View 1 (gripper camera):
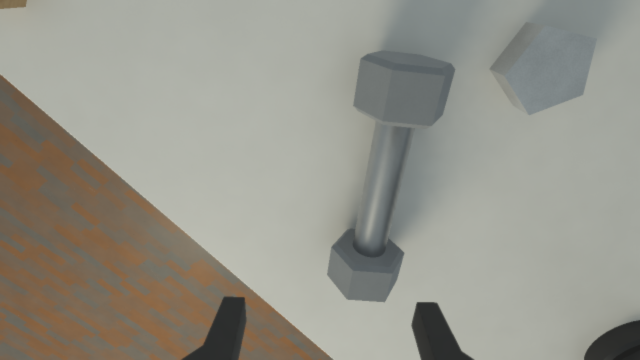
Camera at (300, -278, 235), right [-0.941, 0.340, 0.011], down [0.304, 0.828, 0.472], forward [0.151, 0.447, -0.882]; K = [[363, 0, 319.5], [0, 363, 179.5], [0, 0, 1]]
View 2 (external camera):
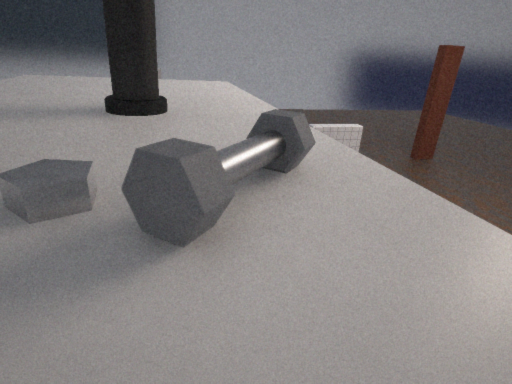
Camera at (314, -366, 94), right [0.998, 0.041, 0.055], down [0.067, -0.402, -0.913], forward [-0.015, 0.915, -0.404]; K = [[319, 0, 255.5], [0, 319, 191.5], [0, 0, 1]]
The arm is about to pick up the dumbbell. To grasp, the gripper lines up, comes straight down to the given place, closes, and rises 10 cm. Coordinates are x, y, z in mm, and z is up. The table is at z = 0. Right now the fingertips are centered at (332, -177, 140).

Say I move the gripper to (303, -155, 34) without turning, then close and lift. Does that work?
No.

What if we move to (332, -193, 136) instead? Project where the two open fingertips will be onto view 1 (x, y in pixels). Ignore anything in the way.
(228, 271) and (401, 276)
